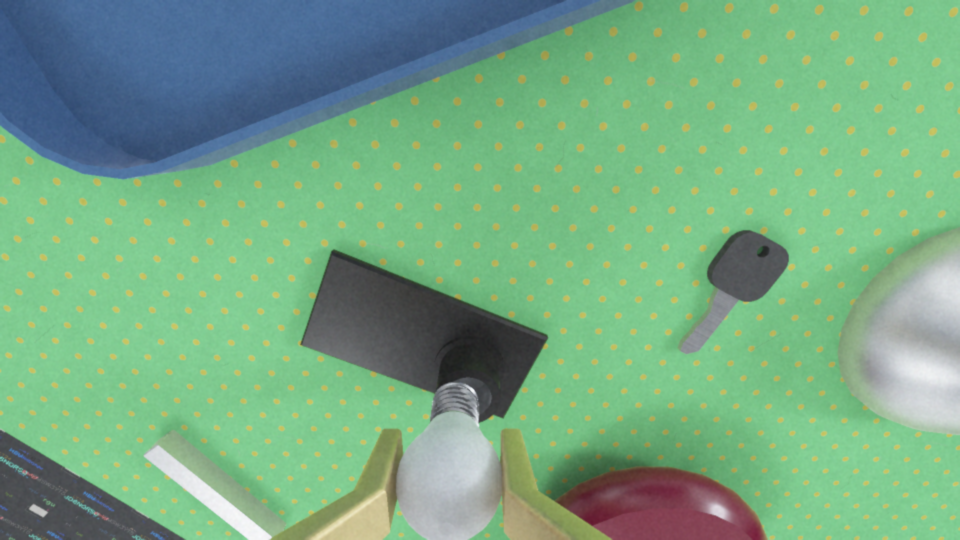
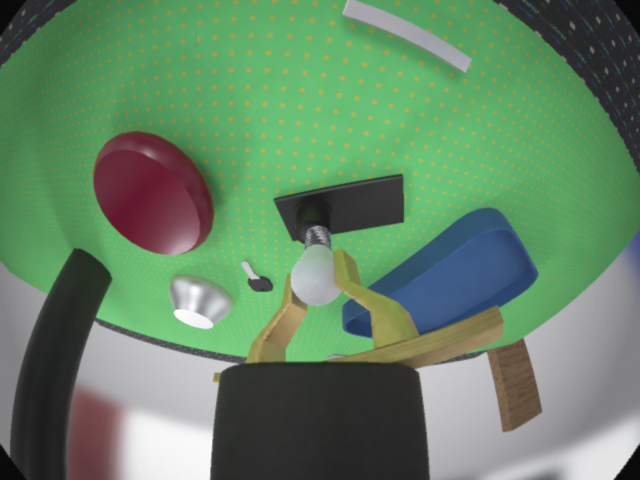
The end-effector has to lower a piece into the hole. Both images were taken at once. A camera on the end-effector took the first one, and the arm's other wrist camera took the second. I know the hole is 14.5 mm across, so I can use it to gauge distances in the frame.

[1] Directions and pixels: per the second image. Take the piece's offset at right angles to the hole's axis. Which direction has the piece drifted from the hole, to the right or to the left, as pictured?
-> It has drifted to the right.
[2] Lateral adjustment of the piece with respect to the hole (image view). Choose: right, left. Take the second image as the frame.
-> Left
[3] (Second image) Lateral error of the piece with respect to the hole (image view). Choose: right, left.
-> Right
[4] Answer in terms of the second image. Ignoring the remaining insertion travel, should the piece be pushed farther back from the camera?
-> Yes.
